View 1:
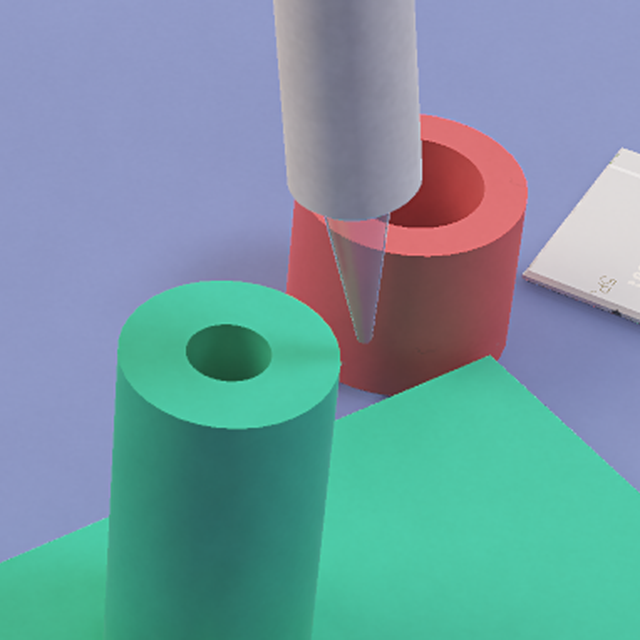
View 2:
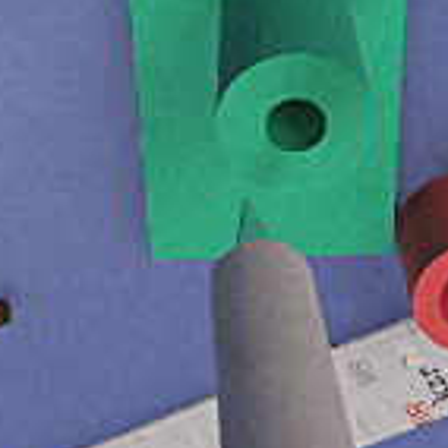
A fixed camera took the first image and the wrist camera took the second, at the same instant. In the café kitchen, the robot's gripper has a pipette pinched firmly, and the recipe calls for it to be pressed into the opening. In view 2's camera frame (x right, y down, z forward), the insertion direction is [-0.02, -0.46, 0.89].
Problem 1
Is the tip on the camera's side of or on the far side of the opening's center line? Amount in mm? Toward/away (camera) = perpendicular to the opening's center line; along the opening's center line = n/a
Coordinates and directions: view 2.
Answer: far side, 9.1 mm

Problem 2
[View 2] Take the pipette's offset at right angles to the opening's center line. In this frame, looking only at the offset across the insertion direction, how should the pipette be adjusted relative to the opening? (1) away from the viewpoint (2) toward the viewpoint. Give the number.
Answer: 2

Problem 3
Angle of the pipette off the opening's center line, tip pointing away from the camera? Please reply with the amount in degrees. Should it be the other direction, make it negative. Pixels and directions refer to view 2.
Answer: 6

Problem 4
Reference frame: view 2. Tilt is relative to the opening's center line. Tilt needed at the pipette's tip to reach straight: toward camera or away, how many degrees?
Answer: Toward, 6°

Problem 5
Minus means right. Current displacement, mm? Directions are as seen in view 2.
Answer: 6.0 mm
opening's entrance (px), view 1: (228, 352)
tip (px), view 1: (364, 338)
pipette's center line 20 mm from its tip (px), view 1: (352, 145)
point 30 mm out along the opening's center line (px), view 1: (252, 57)
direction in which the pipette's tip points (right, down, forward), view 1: [0.12, 0.78, 0.61]
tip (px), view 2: (247, 203)
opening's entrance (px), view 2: (295, 125)
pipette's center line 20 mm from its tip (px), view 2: (263, 303)
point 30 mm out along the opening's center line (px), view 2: (313, 302)
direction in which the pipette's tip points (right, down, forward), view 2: [-0.09, -0.36, 0.93]
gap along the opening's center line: 1.7 mm
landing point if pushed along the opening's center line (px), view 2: (247, 194)
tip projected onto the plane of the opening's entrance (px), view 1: (362, 354)
